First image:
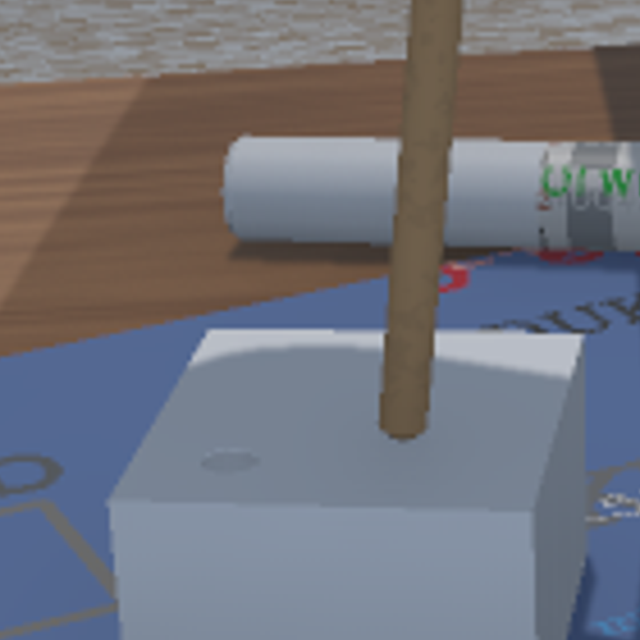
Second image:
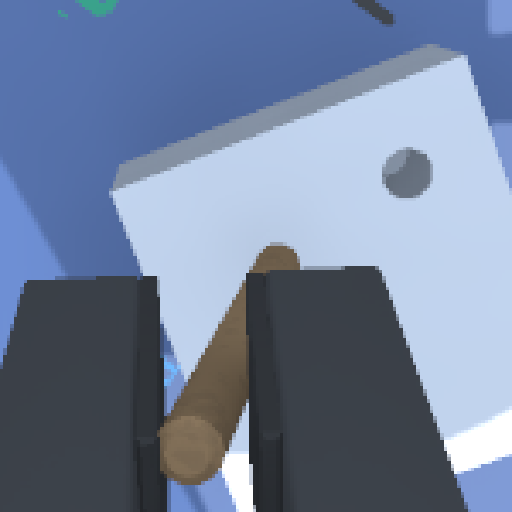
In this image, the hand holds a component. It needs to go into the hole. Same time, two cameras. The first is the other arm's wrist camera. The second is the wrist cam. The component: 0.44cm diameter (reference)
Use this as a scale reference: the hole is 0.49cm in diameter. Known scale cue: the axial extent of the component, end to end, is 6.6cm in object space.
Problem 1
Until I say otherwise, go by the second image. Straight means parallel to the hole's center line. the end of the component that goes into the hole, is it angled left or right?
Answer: right
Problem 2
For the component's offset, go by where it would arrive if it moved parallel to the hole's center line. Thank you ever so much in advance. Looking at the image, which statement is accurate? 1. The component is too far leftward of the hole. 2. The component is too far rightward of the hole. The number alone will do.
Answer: 1
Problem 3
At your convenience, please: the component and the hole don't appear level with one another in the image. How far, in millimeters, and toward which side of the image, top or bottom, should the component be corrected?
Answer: Toward the top, 9 mm
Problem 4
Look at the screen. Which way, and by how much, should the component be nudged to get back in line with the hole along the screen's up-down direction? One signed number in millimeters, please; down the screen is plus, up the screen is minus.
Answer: -9 mm
